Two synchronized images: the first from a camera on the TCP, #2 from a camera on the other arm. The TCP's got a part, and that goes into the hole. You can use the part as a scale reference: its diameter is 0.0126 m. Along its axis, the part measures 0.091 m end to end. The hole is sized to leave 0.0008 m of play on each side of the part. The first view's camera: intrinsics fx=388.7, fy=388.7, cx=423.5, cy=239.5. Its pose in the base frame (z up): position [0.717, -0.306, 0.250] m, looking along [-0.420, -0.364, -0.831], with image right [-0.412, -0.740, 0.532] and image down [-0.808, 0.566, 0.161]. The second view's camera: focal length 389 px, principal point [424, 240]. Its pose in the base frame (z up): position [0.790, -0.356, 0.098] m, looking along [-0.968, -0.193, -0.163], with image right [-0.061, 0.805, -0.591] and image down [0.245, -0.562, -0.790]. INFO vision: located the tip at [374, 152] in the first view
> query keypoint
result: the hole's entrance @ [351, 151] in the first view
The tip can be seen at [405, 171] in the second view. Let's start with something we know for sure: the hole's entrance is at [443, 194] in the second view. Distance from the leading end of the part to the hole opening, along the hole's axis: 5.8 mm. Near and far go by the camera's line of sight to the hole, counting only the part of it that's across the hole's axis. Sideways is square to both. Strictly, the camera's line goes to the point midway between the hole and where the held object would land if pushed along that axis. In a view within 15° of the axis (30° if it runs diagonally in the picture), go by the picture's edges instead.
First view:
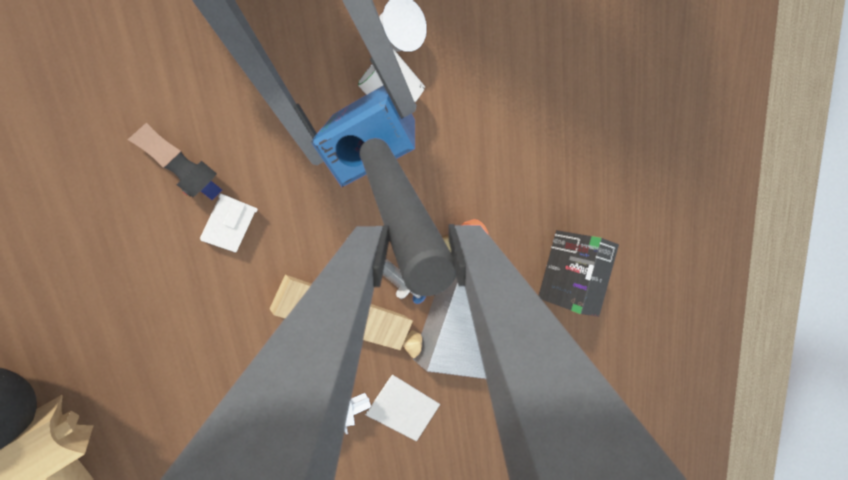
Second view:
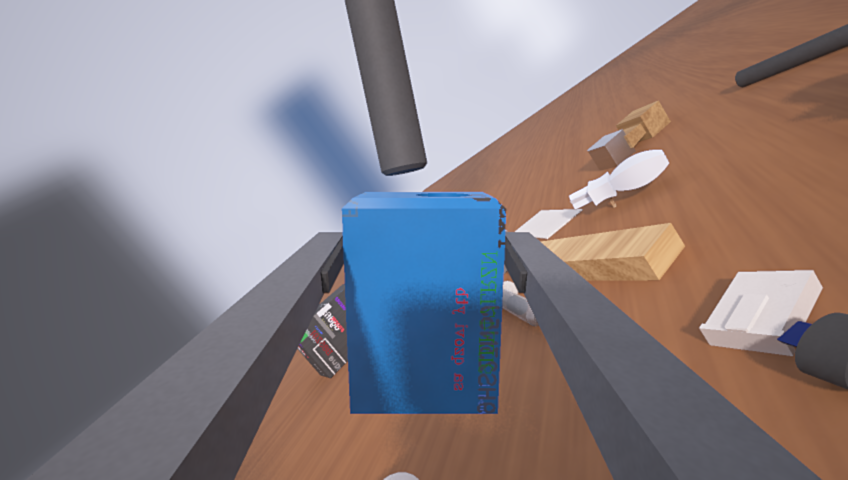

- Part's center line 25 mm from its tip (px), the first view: [384, 173]
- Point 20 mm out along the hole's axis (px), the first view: [344, 167]
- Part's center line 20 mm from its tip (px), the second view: [389, 95]
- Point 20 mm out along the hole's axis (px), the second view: [443, 114]
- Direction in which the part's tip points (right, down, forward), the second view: [0.20, 0.98, 0.08]
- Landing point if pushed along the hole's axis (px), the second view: [405, 193]
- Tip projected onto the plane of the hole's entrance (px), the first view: [376, 148]

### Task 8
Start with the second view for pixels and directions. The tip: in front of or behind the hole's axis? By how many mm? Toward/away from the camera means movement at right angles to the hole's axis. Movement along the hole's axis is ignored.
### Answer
3.8 mm behind

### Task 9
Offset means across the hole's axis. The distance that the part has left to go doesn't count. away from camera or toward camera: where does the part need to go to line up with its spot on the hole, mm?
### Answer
toward camera, 3.8 mm

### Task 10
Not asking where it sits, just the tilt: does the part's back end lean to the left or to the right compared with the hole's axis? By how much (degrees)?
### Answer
12° left

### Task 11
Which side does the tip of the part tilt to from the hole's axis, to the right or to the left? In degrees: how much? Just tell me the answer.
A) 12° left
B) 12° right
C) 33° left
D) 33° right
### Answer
B

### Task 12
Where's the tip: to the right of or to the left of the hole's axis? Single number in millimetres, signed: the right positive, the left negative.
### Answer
-9.9

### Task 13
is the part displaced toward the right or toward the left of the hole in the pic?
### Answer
toward the left

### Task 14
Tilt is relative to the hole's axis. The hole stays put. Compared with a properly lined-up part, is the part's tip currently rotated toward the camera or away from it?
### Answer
The tip is rotated 6° toward the camera.

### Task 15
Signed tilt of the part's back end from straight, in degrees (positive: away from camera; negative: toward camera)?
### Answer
+6°
